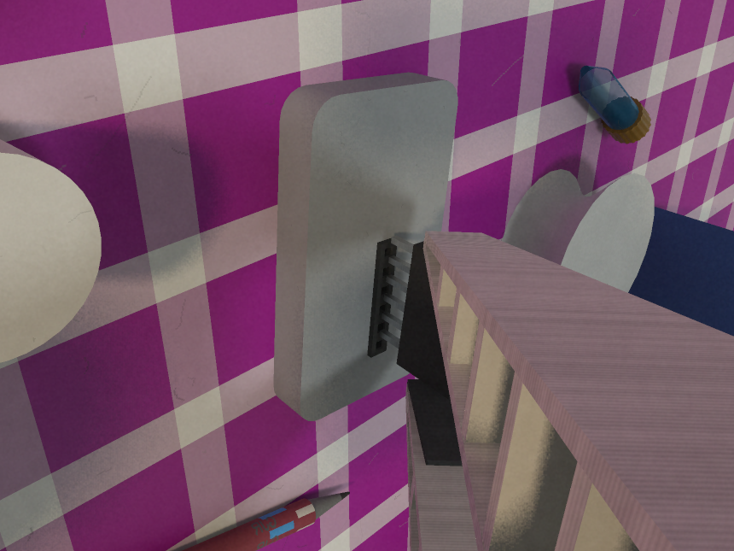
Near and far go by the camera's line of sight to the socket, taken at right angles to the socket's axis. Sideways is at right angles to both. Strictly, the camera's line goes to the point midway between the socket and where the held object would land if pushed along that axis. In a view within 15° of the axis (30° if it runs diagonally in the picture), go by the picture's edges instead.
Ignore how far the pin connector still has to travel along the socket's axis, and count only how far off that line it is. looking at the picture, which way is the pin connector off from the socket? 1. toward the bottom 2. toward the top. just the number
2
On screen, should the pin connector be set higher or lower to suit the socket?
lower
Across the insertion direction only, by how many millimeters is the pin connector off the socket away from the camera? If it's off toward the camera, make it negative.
-2 mm
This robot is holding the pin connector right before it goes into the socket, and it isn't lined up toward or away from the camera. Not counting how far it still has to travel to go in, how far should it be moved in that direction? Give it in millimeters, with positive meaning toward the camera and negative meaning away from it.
-2 mm
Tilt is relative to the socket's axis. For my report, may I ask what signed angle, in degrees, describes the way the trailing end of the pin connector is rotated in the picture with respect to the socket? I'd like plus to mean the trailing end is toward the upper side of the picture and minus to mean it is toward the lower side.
-2°
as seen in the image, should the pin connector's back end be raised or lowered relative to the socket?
it should be raised.
